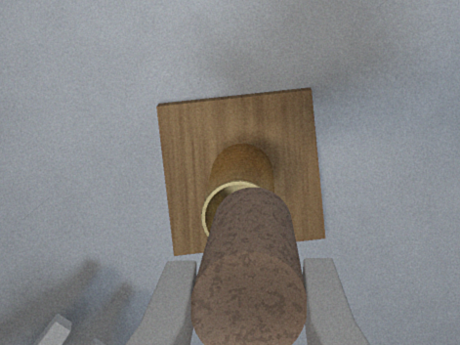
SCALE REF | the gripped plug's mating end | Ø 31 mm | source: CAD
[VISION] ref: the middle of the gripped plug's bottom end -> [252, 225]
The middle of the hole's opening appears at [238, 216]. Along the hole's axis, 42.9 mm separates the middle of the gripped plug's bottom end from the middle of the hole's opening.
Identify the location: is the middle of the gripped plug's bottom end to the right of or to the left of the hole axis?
right
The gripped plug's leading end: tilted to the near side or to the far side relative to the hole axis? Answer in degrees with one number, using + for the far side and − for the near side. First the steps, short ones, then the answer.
If it were straight, the gripped plug would be seen about 35° from end-on
It's seen about 35° from end-on
Its tail end leans 35 - 35 = 0°
Answer: 0
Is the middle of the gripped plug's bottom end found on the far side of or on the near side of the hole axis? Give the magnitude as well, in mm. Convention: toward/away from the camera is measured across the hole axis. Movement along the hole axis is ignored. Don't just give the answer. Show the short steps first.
Leading end at [252, 225], hole at [238, 216]
Gap along the axis ≈ 42.9 mm
Pushed straight in, it lands at [254, 164]
Its miss has a component of 53.1 px to the near side
Scale that way ≈ 2.06 px/mm
Offset = 53.1 / 2.06 = 25.8 mm
Answer: near side, 25.8 mm
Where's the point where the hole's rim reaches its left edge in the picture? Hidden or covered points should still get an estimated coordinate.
[204, 215]
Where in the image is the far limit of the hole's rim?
[236, 249]
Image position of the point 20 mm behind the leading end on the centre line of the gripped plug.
[250, 267]
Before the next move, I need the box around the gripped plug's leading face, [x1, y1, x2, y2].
[213, 187, 291, 262]
